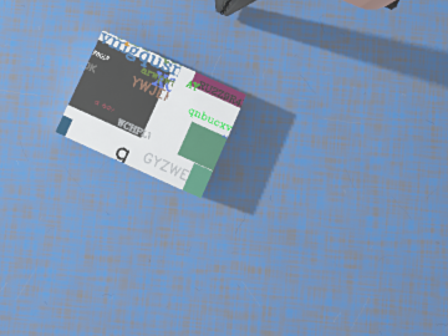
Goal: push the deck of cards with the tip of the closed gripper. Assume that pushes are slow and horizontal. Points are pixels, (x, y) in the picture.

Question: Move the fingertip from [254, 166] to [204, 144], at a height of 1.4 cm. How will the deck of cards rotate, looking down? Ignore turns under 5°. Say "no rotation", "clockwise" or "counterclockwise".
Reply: no rotation
